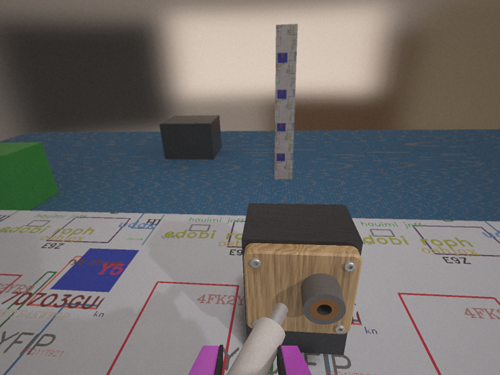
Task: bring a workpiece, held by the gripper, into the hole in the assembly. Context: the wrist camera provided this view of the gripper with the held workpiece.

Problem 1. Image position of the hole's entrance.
(324, 309)
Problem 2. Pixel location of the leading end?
(282, 306)
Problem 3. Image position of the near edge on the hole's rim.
(323, 304)
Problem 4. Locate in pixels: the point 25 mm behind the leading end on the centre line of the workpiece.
(253, 363)
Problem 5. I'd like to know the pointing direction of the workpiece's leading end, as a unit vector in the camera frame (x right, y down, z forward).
[0.48, -0.44, 0.76]
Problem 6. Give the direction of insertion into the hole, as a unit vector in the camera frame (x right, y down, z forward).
[0.09, -0.42, 0.90]
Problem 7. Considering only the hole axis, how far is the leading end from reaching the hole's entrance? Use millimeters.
3.4 mm
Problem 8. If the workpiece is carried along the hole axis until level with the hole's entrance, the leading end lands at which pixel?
(282, 299)
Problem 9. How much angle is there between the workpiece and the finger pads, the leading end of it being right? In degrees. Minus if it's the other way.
29
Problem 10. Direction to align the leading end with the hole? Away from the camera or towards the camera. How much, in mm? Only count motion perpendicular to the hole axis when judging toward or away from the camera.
Away, 6.8 mm
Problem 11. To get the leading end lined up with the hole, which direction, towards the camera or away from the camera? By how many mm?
Away, 6.8 mm
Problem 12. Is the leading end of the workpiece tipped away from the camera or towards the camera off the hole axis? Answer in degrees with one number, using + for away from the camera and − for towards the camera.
-1
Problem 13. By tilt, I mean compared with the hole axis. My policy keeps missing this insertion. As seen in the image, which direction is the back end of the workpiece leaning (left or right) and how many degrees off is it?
Left, 24 degrees
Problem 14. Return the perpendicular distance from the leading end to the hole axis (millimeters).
18.0 mm
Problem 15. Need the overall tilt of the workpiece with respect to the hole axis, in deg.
24°
